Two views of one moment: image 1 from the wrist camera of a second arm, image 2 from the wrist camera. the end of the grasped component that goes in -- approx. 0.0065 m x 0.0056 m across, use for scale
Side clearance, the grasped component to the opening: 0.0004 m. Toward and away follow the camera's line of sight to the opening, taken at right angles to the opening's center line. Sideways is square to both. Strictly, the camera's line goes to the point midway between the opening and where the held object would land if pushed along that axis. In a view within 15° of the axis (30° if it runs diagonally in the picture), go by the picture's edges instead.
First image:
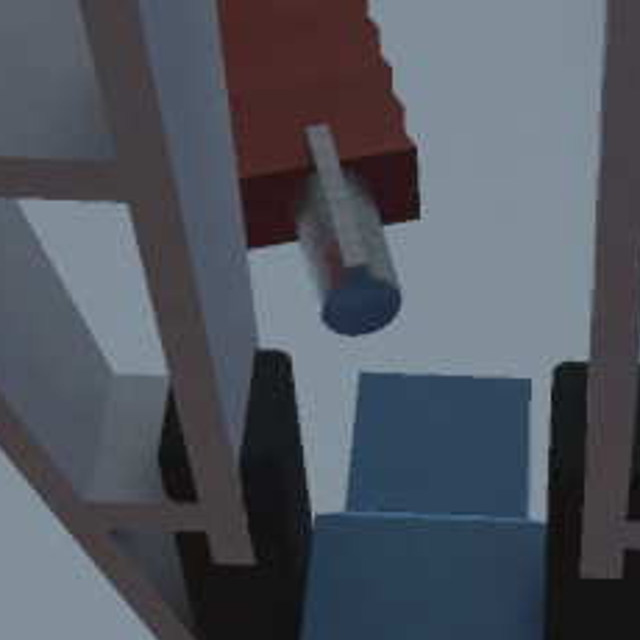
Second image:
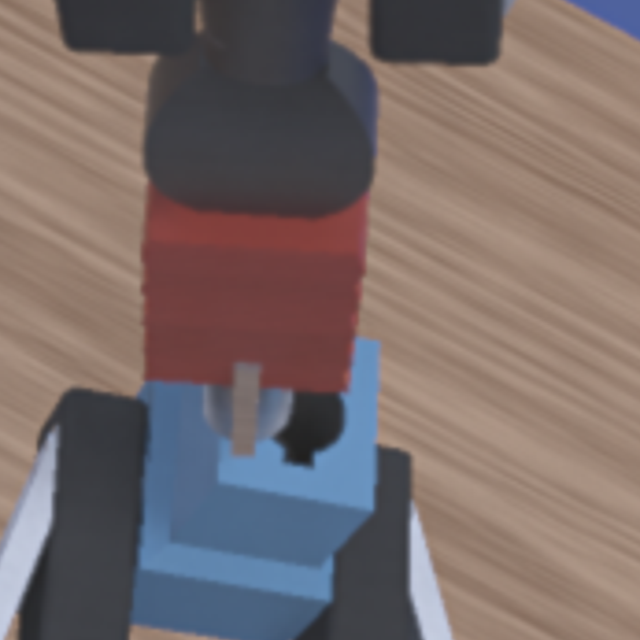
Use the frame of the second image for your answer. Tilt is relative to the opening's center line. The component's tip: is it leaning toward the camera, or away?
away
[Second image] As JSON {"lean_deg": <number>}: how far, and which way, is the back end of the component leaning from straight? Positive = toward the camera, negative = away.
{"lean_deg": 10.3}
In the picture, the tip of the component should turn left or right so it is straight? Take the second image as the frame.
left
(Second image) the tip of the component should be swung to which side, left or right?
left
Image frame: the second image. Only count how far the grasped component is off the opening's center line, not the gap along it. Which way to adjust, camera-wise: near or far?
Far.
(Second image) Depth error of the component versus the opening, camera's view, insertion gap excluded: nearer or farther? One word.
nearer
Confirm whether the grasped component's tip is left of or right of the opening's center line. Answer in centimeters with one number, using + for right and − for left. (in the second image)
-0.30
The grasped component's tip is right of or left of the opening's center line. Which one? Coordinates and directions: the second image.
left
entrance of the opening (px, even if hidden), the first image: (447, 439)
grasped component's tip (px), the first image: (361, 307)
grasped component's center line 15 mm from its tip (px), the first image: (314, 143)
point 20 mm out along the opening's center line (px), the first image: (464, 215)
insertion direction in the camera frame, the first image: [-0.03, 0.87, -0.49]
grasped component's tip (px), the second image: (246, 404)
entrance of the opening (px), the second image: (301, 410)
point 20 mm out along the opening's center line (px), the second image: (410, 275)
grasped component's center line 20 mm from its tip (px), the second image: (254, 256)
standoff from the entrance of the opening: 0.73 cm
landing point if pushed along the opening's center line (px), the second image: (211, 450)
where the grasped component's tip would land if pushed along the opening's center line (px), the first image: (352, 394)
